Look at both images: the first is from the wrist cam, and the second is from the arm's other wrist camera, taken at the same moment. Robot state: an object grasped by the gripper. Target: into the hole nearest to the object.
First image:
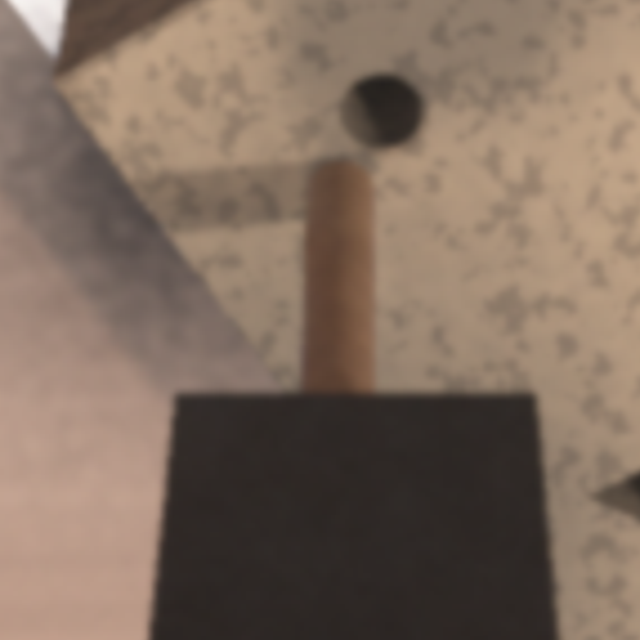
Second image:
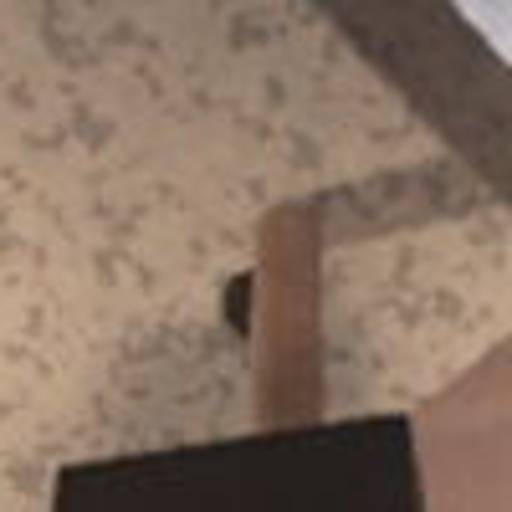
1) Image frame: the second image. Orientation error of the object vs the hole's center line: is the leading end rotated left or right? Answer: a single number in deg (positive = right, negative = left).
-1
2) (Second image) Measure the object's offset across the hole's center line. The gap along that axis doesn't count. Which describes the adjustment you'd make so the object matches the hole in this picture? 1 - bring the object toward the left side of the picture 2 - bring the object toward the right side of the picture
1
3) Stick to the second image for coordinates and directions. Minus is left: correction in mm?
-1 mm
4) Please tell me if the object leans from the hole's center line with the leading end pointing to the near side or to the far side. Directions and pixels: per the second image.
Near side
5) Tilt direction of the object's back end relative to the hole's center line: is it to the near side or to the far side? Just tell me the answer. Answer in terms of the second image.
Far side
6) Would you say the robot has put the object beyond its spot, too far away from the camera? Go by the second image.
No
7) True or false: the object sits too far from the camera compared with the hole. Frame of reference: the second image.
False
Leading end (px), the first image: (341, 188)
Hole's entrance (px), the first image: (381, 115)
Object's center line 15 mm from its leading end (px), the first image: (338, 310)
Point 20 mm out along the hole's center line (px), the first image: (387, 289)
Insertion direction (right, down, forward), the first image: [0.00, -0.59, 0.81]
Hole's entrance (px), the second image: (262, 306)
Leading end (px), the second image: (287, 231)
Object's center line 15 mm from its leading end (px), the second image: (287, 352)
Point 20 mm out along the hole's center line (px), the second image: (254, 465)
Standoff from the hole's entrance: 0 mm
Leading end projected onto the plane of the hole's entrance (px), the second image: (287, 230)
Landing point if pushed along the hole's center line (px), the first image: (340, 186)
